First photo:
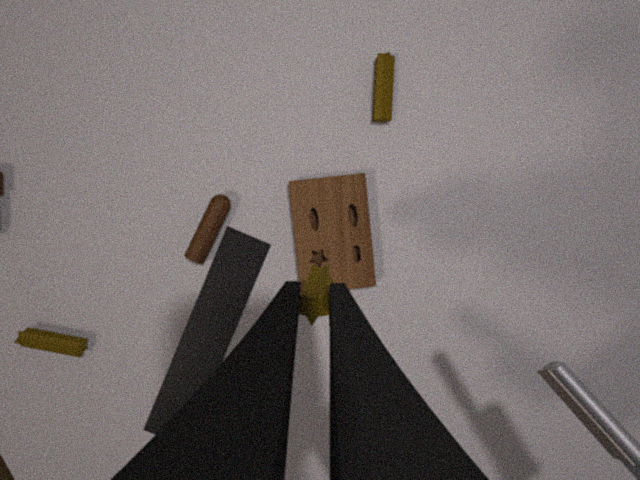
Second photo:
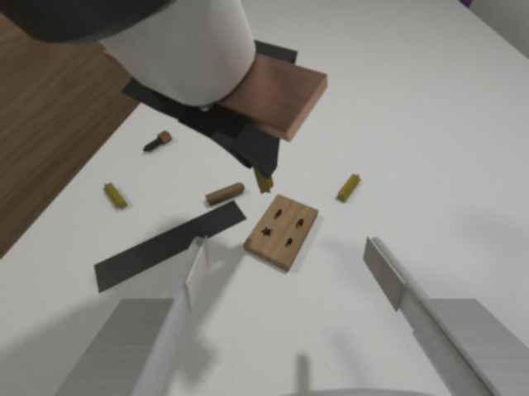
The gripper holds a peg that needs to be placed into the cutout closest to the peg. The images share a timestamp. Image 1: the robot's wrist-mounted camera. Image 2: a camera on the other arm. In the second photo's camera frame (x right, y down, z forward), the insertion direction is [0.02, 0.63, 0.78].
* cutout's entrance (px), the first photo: (318, 257)
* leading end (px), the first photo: (320, 275)
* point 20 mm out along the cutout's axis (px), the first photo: (318, 261)
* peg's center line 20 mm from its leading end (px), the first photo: (316, 290)
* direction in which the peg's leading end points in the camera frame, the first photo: [0.07, -0.18, 0.98]
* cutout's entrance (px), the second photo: (266, 232)
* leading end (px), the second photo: (265, 188)
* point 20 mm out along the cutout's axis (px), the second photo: (266, 220)
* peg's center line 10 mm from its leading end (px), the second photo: (263, 180)
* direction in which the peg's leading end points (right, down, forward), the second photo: [0.16, 0.58, 0.80]
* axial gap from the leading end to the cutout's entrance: 64 mm
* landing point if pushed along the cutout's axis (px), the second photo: (266, 233)
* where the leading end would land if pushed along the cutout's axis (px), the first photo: (319, 259)

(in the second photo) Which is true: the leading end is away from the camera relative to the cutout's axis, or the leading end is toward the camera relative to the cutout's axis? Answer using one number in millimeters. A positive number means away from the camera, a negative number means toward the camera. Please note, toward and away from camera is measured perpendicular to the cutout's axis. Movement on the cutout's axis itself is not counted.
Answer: -1

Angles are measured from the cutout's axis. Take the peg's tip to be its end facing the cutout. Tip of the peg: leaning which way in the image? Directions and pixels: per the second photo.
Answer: Right

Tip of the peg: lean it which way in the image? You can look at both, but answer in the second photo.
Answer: Left

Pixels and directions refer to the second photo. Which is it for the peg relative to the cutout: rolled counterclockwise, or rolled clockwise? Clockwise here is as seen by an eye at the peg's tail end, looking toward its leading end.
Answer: clockwise

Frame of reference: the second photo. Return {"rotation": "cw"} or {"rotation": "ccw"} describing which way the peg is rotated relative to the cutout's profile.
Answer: {"rotation": "cw"}

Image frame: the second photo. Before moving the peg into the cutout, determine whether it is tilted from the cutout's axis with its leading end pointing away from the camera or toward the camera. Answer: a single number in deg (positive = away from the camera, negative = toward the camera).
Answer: 3
